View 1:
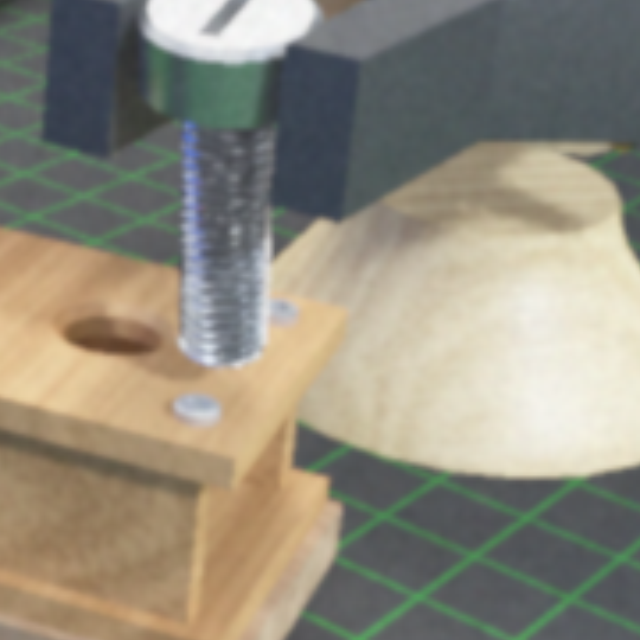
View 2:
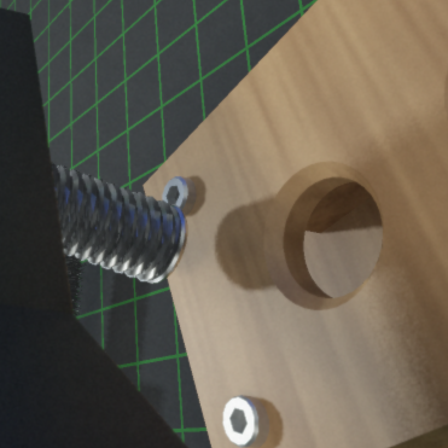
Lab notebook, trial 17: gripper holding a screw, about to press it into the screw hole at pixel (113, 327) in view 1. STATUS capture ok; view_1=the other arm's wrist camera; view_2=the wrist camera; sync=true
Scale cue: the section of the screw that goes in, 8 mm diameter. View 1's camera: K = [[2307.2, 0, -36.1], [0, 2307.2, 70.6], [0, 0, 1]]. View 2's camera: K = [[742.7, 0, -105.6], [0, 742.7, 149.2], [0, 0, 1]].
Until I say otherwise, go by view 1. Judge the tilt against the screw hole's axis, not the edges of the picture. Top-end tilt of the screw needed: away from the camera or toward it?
The top end needs tilting 10° away from the camera.
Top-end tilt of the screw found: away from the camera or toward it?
The top end is tilted 10° toward the camera.
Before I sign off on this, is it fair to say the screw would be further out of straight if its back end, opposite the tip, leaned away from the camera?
No
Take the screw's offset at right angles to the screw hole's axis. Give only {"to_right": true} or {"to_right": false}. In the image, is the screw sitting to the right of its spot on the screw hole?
{"to_right": true}
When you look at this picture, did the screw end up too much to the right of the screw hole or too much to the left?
right
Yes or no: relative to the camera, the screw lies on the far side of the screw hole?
No
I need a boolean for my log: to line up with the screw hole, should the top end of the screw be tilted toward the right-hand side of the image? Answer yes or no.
yes
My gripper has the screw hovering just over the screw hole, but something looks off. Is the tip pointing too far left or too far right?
Too far right.
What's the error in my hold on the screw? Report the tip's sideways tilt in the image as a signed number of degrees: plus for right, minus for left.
4°
